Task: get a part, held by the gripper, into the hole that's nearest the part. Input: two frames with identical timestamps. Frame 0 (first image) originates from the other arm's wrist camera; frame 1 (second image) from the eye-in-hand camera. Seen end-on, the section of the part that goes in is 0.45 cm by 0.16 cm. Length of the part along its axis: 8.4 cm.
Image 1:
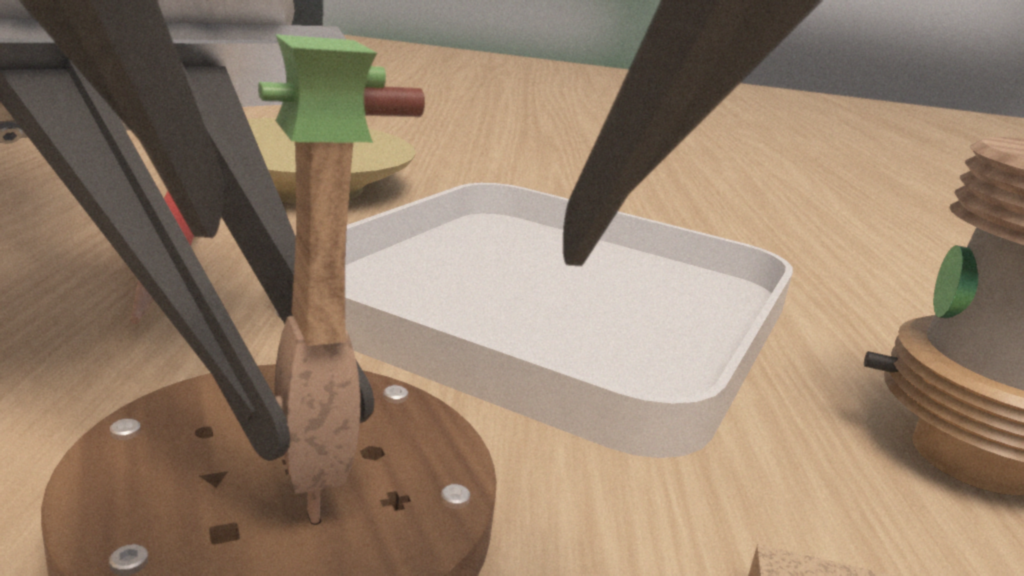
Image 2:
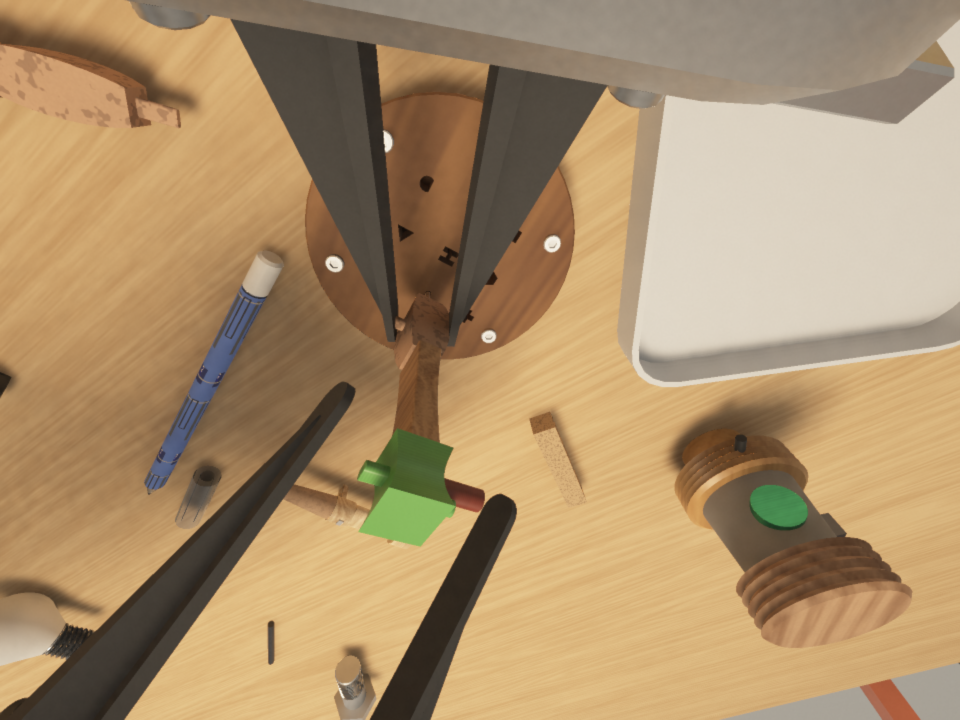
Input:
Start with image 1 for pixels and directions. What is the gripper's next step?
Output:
It's lined up and straight, so push it straight in.

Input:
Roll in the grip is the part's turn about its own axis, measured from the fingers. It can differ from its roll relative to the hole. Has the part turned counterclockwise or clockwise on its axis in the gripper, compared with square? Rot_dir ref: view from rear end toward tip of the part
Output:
Clockwise

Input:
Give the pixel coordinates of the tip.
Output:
[313, 515]

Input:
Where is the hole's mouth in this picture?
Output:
[314, 516]

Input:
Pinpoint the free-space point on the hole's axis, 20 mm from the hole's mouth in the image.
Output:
[316, 423]

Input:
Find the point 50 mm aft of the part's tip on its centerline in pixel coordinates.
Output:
[319, 262]

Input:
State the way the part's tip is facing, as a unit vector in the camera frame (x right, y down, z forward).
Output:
[-0.12, 0.92, 0.38]

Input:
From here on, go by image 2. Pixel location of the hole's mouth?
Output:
[426, 296]

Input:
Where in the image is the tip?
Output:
[426, 296]

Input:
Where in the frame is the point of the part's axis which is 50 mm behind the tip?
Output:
[417, 390]

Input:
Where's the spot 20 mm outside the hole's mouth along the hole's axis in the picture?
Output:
[423, 326]

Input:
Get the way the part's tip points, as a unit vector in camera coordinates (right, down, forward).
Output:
[-0.07, -0.57, 0.82]

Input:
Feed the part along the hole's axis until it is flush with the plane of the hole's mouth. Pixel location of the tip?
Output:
[426, 296]

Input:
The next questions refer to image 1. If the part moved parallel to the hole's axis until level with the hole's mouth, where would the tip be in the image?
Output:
[313, 516]
